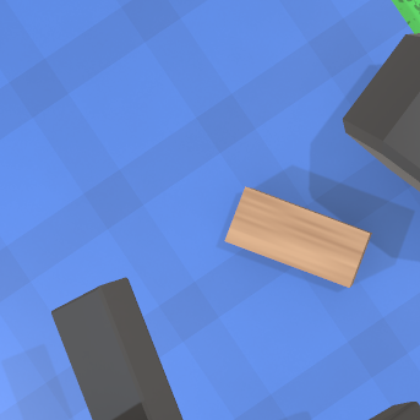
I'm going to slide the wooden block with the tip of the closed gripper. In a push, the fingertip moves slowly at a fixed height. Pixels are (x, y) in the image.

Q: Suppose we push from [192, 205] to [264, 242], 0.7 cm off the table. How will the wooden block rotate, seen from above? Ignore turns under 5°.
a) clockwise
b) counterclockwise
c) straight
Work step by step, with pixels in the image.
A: In the image, it goes mostly right.
The center of mass is at [300, 236].
The push's line passes below the center of mass.
Pushing right, below the center of mass, turns it counterclockwise.
Answer: b
